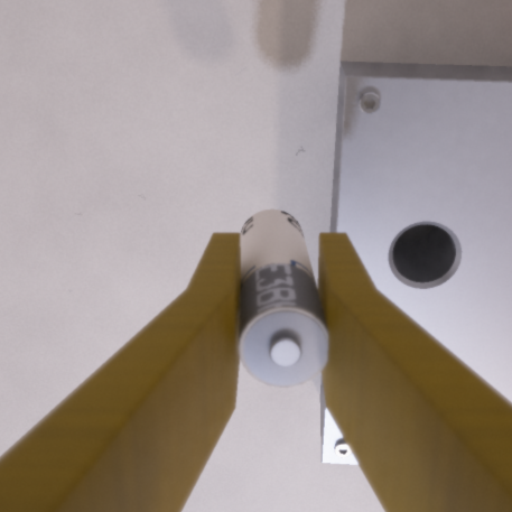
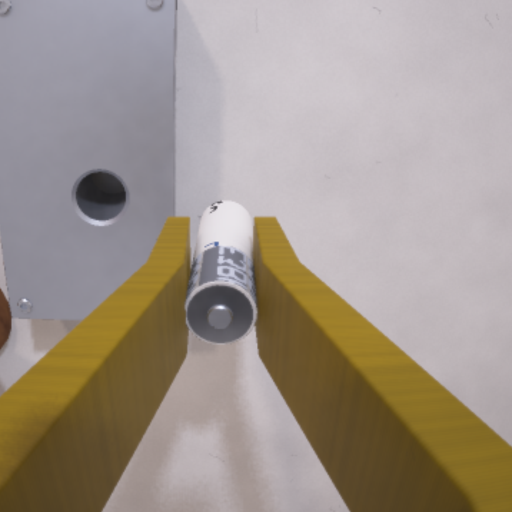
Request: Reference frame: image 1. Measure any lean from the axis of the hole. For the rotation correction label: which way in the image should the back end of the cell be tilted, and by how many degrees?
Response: Left, 5.7°
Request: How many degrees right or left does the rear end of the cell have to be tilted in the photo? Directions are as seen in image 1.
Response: 5.7° left.
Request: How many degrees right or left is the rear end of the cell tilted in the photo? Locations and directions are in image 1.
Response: 5.7° right.
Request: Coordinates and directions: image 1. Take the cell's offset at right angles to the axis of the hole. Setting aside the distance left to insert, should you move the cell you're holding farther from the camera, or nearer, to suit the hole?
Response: Farther
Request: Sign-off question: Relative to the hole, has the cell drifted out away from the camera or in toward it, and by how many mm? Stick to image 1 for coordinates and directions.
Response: In toward the camera, 12.3 mm
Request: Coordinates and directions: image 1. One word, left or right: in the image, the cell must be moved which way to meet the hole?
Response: right
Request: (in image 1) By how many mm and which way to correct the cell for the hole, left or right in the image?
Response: 34.0 mm right
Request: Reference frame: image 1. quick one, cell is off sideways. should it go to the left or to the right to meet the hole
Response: to the right
